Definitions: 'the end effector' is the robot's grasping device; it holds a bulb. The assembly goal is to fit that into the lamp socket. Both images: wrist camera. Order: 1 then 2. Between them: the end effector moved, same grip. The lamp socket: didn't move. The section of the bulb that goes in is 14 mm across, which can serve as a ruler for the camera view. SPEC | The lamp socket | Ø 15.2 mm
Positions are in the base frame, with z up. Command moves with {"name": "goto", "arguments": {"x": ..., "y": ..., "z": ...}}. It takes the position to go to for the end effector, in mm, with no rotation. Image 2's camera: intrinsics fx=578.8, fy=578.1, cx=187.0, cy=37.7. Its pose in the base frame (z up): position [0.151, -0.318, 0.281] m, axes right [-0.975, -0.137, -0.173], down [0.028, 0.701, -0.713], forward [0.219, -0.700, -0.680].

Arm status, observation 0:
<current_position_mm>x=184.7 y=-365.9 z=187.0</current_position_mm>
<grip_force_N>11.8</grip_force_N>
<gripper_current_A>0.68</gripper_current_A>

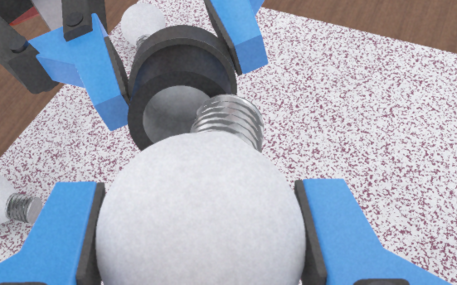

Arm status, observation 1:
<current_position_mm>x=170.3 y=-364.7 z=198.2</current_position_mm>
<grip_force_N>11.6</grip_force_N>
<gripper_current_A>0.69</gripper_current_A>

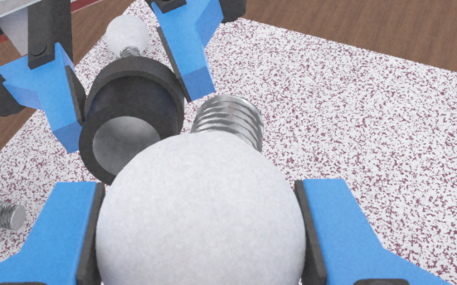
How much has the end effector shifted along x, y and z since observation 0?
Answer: x=-14.4 y=1.2 z=11.2
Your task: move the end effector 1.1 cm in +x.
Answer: {"name": "goto", "arguments": {"x": 181.3, "y": -364.7, "z": 198.2}}
